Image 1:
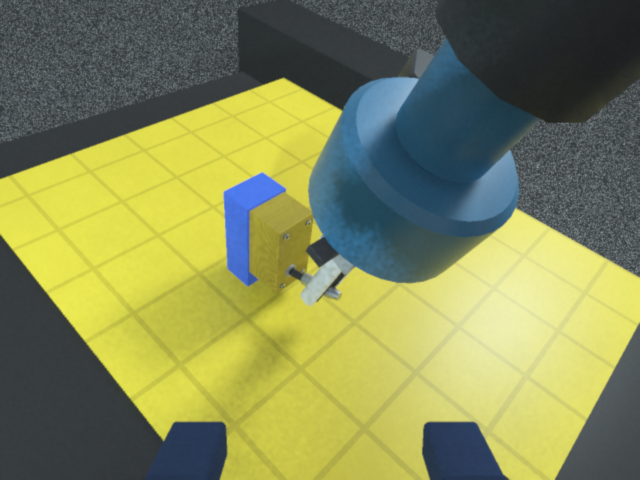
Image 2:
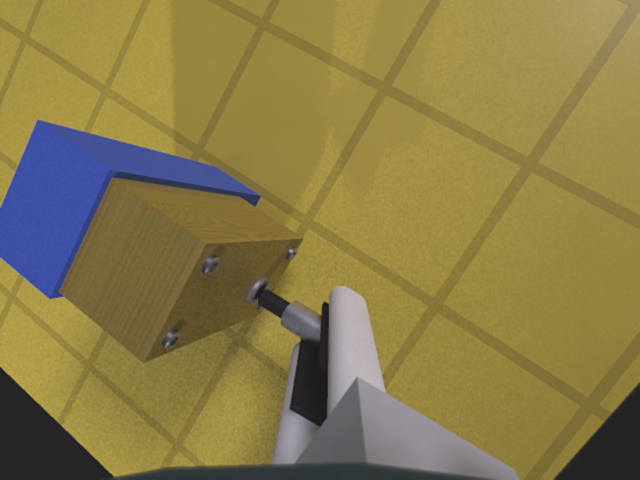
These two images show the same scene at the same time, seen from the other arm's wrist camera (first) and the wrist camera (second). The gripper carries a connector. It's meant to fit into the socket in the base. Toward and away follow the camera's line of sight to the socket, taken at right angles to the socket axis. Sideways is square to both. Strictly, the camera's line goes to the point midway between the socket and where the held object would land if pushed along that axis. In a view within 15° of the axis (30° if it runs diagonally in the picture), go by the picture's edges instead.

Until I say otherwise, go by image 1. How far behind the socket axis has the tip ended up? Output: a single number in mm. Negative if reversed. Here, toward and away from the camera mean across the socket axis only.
-0.6
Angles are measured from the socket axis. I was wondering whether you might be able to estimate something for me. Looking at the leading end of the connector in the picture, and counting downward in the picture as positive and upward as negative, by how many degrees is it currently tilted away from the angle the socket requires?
+9.9°
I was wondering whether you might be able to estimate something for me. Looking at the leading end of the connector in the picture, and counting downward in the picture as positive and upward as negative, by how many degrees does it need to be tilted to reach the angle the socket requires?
-9.9°
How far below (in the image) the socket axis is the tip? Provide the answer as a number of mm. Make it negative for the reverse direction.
0.2
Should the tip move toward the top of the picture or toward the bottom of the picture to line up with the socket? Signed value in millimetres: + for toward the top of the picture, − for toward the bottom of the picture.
0.2
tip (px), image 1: [292, 272]
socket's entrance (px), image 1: [291, 271]
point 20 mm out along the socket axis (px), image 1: [311, 287]
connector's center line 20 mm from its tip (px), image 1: [315, 284]
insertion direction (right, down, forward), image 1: [-0.73, -0.53, 0.43]
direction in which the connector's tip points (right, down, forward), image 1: [-0.81, -0.37, 0.46]
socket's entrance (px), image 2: [259, 292]
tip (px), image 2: [262, 296]
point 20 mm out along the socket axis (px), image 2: [311, 328]
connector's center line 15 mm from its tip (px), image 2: [300, 319]
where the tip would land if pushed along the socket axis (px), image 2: [258, 293]
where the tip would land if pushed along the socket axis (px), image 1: [290, 271]
